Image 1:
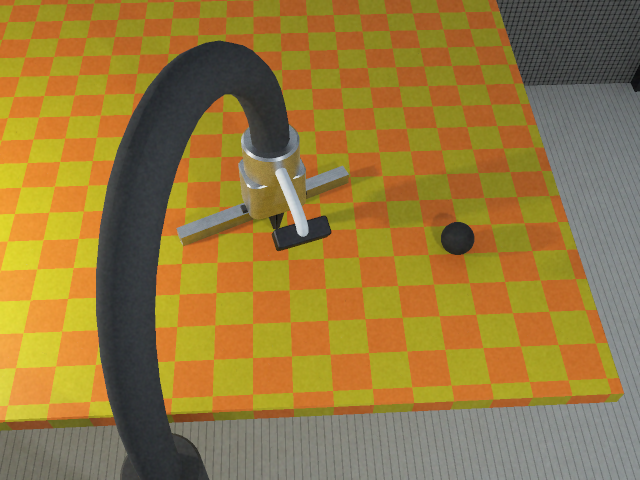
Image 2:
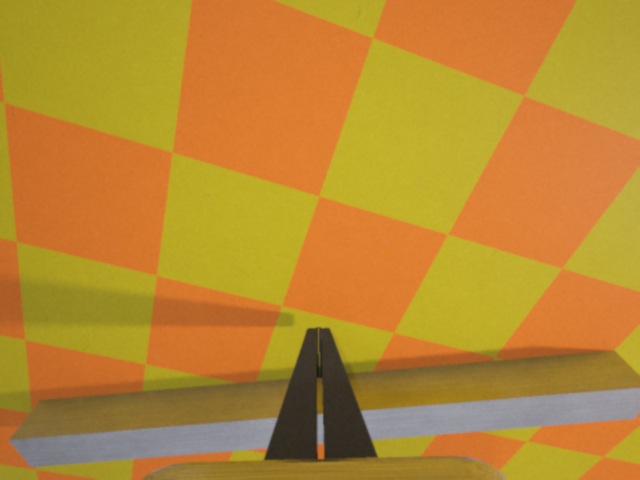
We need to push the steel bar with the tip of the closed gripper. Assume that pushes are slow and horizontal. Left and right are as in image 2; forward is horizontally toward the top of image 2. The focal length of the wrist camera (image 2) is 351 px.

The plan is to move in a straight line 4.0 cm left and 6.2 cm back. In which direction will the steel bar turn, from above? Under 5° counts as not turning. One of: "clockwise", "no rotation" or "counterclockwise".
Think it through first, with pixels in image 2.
The push goes from (318, 333) to (234, 434).
In image 2, it goes mostly down.
The center of mass is at (321, 408). Projected to the push's height, it's at (321, 402).
The push's line passes left of the center of mass.
Pushing down, left of the center of mass, turns it counterclockwise.
Answer: counterclockwise

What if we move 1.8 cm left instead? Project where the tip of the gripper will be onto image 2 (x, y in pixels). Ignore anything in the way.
(271, 333)
